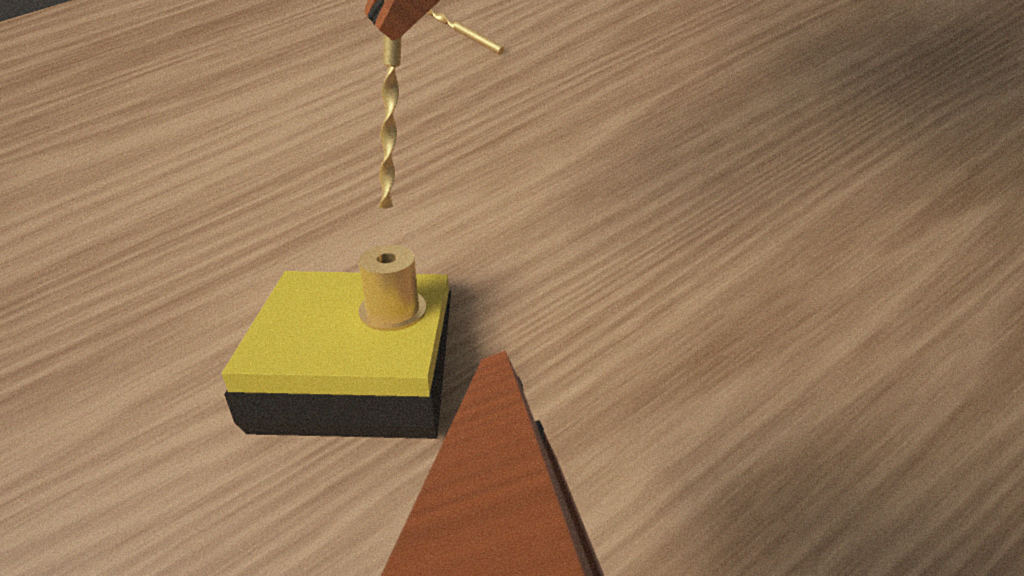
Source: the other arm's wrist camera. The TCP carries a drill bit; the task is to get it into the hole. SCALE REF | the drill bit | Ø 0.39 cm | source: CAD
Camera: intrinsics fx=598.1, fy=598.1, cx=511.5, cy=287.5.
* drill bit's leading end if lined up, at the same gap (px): (379, 201)
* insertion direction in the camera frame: [-0.01, 0.83, 0.56]
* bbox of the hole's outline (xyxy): [376, 253, 396, 263]
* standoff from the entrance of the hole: 17 mm
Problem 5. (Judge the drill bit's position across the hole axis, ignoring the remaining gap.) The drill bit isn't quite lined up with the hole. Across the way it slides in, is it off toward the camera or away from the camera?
toward
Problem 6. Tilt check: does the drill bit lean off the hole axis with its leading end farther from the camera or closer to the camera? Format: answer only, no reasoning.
closer
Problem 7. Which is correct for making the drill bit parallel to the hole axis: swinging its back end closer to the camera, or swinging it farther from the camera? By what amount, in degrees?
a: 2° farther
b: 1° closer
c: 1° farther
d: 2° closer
d
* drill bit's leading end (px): (385, 206)
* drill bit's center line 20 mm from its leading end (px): (388, 126)
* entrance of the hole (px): (386, 258)
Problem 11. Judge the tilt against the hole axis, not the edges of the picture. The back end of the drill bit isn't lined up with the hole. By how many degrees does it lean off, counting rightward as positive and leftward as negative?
+8°
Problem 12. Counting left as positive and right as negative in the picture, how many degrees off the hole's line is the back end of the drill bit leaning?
-8°
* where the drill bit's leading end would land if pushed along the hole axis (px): (392, 264)
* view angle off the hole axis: 59°
